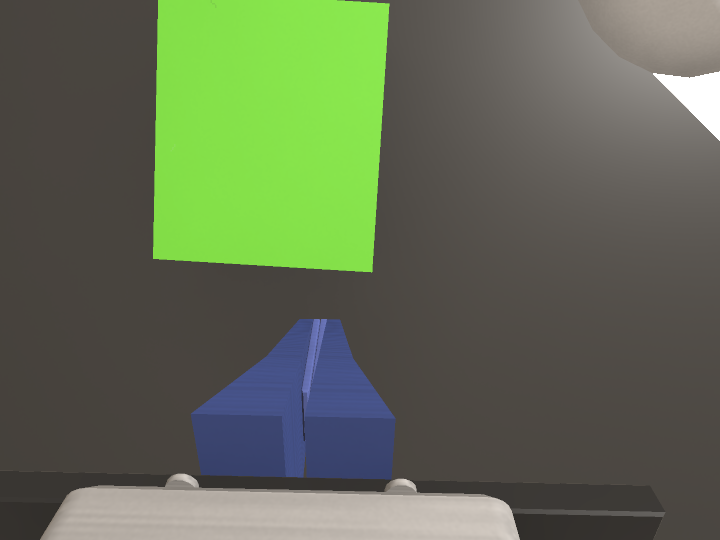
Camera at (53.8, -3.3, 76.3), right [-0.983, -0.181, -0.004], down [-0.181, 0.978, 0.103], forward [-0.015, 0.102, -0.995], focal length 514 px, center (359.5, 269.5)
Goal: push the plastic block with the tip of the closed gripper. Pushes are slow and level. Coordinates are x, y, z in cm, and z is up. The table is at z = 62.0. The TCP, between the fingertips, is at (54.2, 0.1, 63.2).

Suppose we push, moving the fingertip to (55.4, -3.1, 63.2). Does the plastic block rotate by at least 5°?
No.
